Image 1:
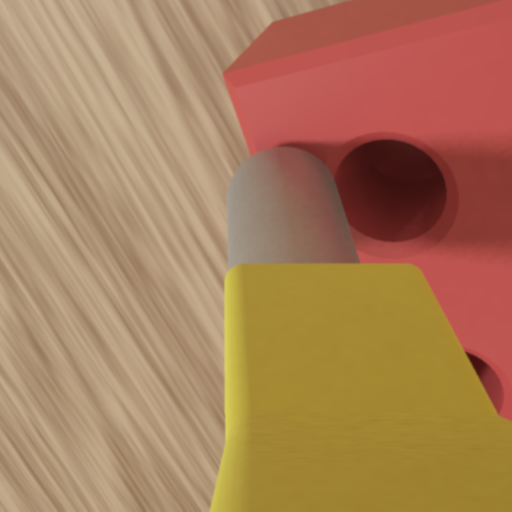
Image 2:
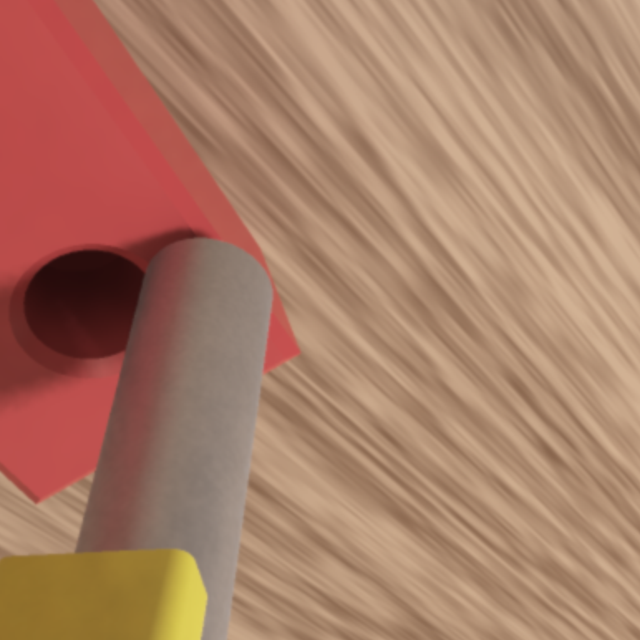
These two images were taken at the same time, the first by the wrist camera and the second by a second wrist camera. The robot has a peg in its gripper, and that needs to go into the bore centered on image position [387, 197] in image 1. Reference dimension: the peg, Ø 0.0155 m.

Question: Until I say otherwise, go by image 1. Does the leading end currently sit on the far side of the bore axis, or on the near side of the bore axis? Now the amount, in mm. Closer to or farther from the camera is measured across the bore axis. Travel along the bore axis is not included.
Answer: 6 mm to the far side
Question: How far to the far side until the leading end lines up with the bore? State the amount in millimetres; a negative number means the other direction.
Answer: -6
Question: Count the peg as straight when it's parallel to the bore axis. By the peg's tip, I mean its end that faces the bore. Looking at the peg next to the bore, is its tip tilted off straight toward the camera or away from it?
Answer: Its tip is tilted off away from the camera.
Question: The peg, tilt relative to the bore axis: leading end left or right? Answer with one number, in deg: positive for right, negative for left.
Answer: -15
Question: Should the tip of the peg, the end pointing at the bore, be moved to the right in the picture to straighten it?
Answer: Yes
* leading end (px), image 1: (281, 198)
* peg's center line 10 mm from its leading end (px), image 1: (286, 227)
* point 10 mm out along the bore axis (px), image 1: (375, 229)
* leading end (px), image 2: (208, 290)
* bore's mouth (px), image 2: (92, 313)
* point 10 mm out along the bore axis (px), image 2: (100, 361)
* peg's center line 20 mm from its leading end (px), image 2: (186, 405)
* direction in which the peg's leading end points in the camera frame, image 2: [0.00, -0.74, 0.67]
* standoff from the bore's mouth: 3 mm
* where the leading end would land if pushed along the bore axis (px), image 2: (205, 279)
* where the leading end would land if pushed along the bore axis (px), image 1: (286, 191)
